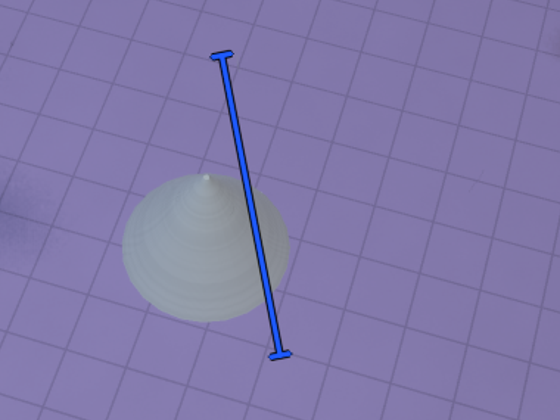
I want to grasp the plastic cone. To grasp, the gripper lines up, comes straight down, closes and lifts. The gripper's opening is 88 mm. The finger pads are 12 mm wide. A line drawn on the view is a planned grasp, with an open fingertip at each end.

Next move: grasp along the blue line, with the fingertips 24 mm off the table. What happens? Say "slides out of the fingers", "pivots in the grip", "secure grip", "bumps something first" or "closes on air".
slides out of the fingers
